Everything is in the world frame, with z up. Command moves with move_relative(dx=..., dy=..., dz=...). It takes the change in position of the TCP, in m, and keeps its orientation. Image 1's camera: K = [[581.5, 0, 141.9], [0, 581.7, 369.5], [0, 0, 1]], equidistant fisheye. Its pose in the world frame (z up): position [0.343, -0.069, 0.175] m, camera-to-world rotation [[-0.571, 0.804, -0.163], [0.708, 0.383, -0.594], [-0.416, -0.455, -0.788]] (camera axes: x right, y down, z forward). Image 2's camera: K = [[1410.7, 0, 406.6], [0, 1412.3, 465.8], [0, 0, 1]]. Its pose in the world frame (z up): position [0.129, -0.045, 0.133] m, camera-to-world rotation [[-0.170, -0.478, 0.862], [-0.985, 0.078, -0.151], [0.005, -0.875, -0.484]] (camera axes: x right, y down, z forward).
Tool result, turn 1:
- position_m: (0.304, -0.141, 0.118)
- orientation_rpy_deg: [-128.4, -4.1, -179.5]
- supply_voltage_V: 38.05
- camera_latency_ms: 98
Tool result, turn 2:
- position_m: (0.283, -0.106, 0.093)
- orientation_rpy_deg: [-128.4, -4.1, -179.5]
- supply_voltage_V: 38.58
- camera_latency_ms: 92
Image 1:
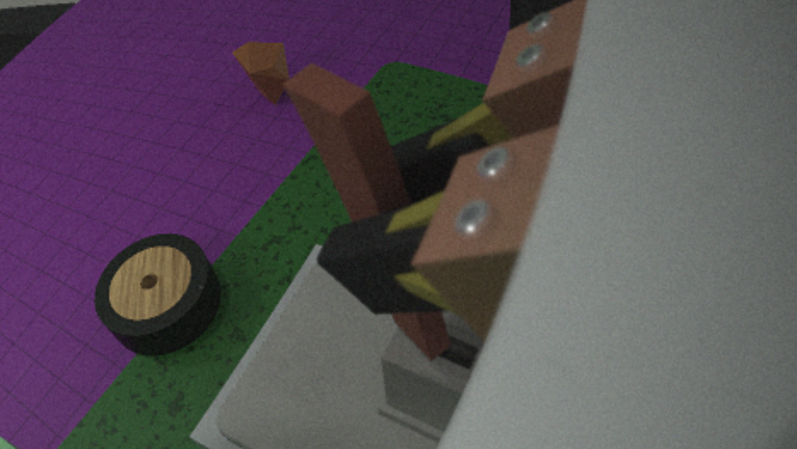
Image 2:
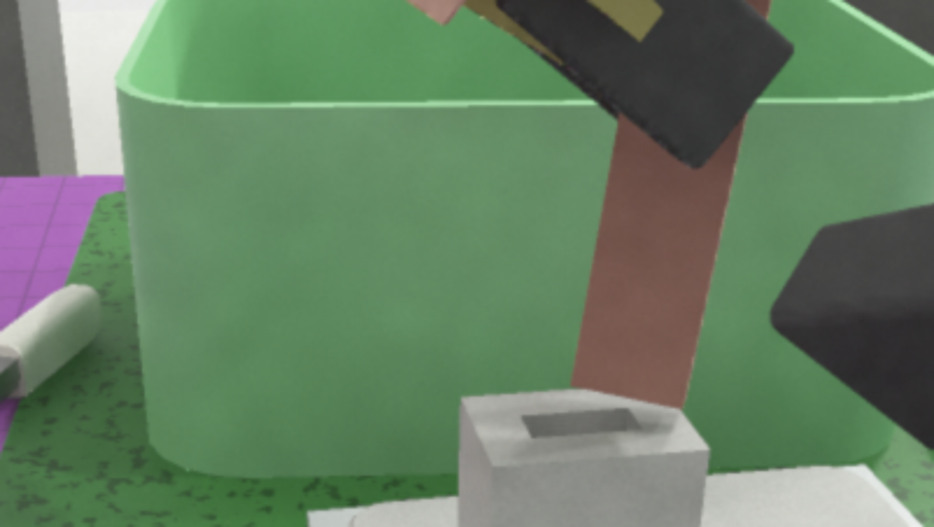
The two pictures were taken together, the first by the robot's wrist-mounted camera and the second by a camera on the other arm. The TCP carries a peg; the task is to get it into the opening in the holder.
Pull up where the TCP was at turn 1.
(0.304, -0.141, 0.118)

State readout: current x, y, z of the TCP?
(0.283, -0.106, 0.093)
